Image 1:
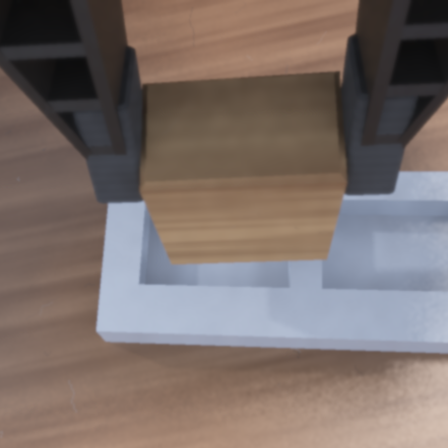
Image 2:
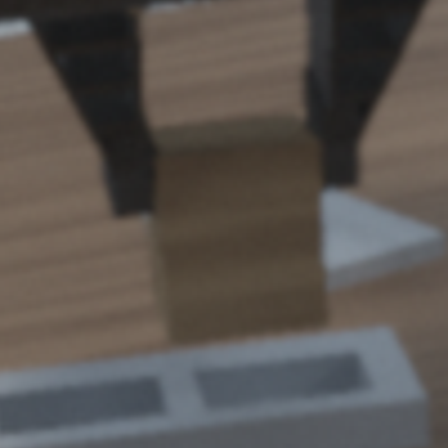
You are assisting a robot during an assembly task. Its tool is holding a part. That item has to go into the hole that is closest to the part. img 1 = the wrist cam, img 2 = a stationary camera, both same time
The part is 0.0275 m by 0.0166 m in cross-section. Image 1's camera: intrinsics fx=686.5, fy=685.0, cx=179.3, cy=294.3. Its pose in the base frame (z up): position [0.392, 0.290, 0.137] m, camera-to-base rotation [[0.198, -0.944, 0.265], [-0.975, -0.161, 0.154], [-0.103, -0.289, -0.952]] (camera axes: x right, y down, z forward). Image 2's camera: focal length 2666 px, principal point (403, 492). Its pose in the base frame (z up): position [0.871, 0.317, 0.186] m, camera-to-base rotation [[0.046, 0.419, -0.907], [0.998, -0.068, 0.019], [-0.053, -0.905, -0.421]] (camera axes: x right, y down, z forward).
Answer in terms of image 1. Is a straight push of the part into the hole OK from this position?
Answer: No. Turn the part 3 degrees clockwise, as seen from its back end. Move the part 6.4 mm to the left and 1.0 mm further from the camera. Then guide it straight in.
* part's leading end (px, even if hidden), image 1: (247, 220)
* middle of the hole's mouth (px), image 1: (215, 241)
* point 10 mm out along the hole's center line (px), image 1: (212, 221)
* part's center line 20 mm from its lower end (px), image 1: (243, 172)
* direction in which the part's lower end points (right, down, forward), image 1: [0.12, 0.27, 0.96]
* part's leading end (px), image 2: (241, 322)
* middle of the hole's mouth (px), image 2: (283, 380)
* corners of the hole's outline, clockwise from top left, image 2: (193, 370), (357, 350), (376, 389), (205, 410)
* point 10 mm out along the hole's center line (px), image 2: (279, 326)
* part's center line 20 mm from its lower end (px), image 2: (233, 211)
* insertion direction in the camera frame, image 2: [0.05, 0.91, 0.42]
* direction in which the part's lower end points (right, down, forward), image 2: [0.04, 0.92, 0.40]
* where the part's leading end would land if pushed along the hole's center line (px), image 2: (246, 384)
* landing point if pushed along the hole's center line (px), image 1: (247, 243)
